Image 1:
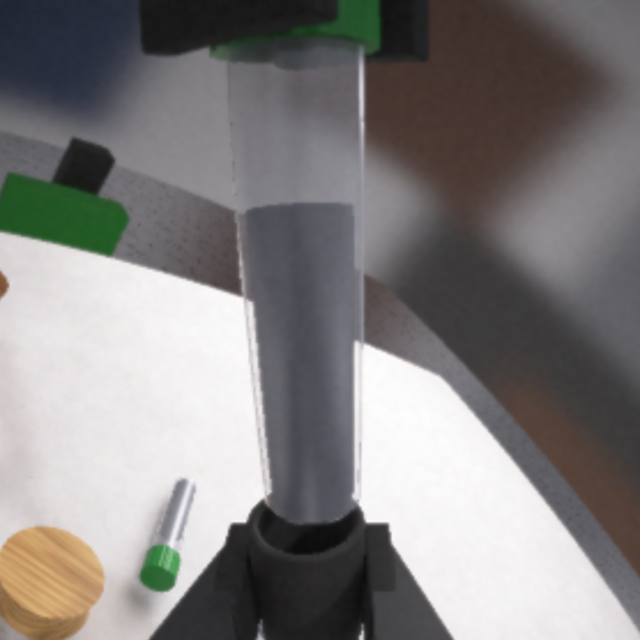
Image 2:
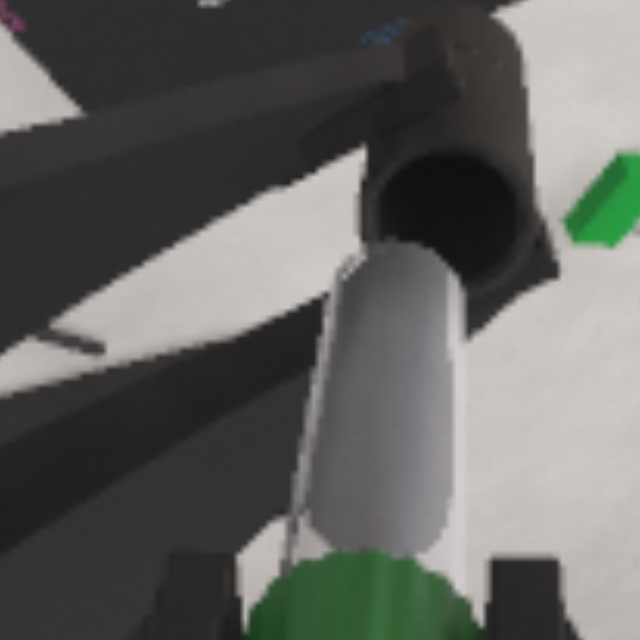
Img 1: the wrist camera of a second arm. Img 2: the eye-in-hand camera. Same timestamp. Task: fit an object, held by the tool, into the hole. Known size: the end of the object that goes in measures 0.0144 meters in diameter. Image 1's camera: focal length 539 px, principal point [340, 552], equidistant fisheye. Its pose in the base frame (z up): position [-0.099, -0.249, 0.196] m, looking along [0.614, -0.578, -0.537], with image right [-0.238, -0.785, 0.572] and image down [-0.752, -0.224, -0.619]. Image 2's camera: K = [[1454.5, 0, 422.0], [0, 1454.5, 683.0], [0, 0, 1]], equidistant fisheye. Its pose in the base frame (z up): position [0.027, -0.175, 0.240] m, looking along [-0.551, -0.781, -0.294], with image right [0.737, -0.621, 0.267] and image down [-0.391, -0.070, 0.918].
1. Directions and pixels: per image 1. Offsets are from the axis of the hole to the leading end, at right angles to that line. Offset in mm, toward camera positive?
7.1 mm
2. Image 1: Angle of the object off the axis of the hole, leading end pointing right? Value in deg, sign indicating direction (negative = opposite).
1
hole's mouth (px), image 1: [305, 518]
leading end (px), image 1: [313, 497]
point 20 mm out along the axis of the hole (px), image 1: [300, 414]
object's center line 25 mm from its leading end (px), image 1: [305, 336]
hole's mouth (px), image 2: [446, 221]
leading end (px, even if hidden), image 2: [396, 297]
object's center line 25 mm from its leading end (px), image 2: [385, 410]
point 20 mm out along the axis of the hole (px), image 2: [443, 299]
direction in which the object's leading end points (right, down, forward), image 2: [0.02, -0.65, 0.76]
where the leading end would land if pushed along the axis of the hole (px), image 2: [400, 259]
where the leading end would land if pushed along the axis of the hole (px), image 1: [315, 546]
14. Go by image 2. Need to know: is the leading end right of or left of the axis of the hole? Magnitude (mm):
4.9 mm left
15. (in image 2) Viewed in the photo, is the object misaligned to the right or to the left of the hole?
Left
